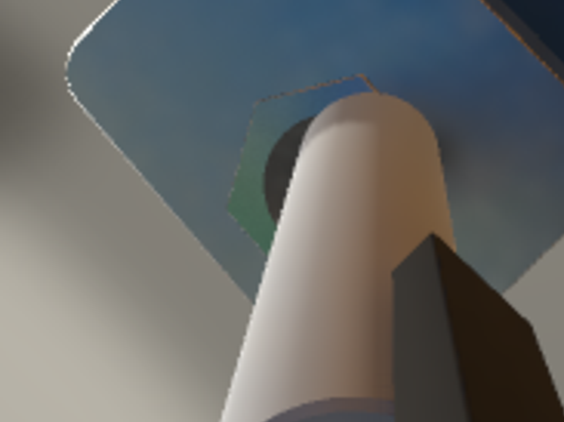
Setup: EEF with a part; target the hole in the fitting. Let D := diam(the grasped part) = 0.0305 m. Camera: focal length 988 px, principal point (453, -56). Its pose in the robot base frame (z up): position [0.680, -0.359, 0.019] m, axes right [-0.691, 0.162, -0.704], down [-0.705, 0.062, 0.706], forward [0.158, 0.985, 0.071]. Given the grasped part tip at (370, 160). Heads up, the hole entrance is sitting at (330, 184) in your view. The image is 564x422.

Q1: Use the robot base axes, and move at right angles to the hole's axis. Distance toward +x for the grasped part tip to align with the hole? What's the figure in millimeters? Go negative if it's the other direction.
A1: 2.8
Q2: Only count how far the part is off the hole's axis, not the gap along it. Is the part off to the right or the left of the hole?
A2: It's off to the right.
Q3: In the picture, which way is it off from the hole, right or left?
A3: right
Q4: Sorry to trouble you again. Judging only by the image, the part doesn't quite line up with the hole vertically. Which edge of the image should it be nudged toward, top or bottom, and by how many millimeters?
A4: Bottom, 6.6 mm
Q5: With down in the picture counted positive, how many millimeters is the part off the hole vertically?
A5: -6.6 mm
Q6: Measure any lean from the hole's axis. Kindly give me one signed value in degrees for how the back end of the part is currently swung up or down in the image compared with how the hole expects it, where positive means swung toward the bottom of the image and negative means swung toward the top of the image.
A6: +9°
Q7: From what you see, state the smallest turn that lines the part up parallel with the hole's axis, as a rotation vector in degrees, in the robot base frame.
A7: [-3, 0, 16]
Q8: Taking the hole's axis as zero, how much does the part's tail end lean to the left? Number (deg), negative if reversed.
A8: -13
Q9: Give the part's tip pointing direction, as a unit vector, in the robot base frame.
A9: [0.27, 0.96, 0.05]
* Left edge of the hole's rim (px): (263, 182)
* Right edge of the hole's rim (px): (399, 186)
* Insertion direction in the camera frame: [0.16, 0.06, 0.98]
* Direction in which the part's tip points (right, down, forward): [-0.07, -0.09, 0.99]
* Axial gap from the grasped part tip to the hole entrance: 6.3 mm
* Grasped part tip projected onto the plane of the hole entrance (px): (376, 156)
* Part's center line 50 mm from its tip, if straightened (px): (297, 206)
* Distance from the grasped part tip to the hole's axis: 12.6 mm
